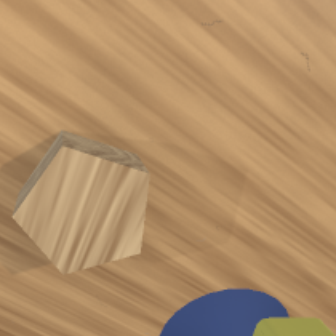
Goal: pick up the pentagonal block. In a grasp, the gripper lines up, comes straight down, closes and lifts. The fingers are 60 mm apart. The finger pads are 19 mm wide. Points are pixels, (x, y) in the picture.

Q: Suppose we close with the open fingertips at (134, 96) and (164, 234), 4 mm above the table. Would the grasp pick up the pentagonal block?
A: No
